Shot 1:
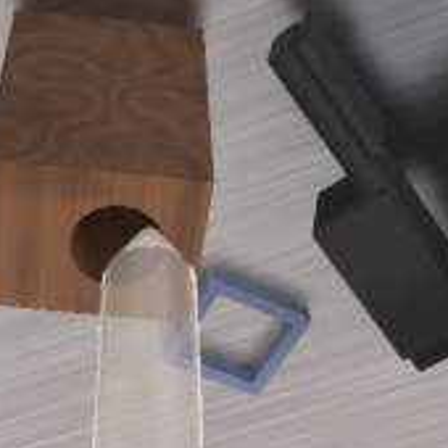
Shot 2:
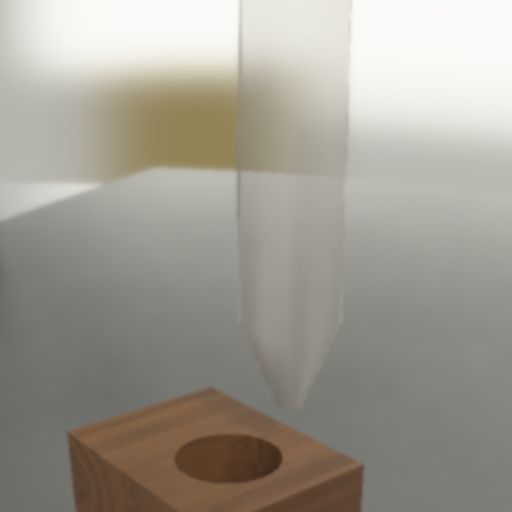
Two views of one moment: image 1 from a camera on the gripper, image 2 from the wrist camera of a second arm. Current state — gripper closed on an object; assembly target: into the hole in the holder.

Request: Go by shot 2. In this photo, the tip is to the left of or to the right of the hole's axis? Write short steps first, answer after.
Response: Tip at [289, 404], hole at [228, 457]
Gap along the axis ≈ 8.0 mm
Pushed straight in, it lands at [287, 453]
Its miss has a component of 59.4 px to the right
Scale that way ≈ 6.74 px/mm
Offset = 59.4 / 6.74 = 8.8 mm
Answer: Right

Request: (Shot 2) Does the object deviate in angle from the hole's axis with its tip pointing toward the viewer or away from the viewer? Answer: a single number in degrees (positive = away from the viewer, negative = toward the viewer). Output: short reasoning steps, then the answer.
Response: If it were straight, the object would be seen about 66° from end-on
It's seen about 66° from end-on
Its rear end leans 66 - 66 = 0°
Answer: 0

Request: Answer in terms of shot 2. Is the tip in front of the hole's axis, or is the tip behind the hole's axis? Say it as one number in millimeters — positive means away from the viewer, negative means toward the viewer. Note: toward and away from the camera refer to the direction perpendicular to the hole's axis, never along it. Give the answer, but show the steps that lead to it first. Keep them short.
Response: Shot 2: tip at [289, 404], hole at [228, 457]
Shot 1: tip at [149, 237], hole at [117, 246]
Let g be the gap along the axis, d the offset away from shot 2's camera, and s the offset to the right in shot 2
s ≈ 8.8 mm
In shot 2 it looks 7.6 mm out along the axis: 0.89 g + 0.46 d - 0.02 s = 7.6
In shot 1 it looks -1.7 mm out along the axis: 0.55 g - 0.57 d - 0.61 s = -1.7
Solving: g = 8.0 mm, d = 1.3 mm
Answer: +1.3

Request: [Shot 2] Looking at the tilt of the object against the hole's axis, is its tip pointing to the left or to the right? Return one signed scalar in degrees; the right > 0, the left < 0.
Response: +1
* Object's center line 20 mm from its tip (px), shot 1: [148, 313]
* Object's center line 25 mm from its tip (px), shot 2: [291, 235]
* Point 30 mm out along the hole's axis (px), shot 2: [227, 258]
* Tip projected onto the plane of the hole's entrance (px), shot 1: [149, 210]
